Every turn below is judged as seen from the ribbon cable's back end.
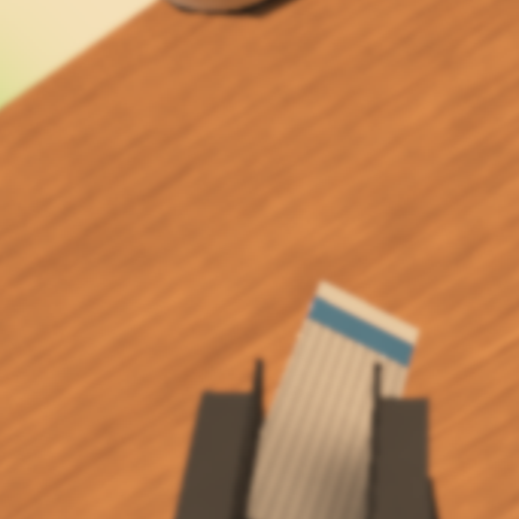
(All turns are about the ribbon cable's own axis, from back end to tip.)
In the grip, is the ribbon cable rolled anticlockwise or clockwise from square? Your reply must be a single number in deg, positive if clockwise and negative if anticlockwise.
25
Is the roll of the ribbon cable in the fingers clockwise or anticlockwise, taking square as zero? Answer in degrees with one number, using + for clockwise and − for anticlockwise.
25
